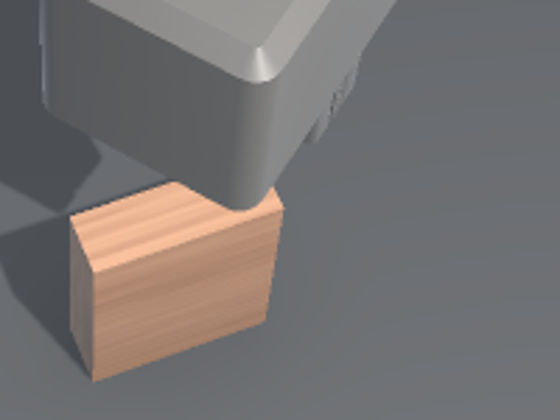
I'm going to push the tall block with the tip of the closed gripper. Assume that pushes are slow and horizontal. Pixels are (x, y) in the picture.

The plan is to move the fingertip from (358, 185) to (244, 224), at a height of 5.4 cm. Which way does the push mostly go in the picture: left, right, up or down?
left

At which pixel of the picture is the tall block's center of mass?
(172, 271)

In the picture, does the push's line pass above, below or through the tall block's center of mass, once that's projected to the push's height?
Through it

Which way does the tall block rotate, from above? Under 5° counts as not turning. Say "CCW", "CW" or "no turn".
no turn
